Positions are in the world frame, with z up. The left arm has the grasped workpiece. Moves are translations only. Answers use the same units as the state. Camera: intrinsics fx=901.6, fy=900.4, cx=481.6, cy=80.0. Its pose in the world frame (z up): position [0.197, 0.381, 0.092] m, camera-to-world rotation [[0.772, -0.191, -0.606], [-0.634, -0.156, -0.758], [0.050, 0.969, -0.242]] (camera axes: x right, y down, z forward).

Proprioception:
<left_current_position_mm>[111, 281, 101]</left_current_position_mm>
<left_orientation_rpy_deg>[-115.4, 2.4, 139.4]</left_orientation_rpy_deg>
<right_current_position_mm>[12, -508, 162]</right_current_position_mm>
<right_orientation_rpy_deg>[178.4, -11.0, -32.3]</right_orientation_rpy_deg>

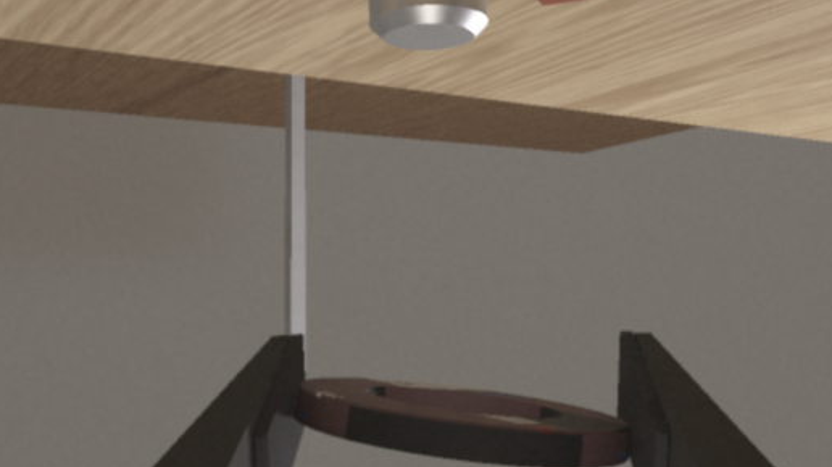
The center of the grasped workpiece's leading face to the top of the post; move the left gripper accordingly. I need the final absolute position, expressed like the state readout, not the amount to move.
[109, 284, 50]
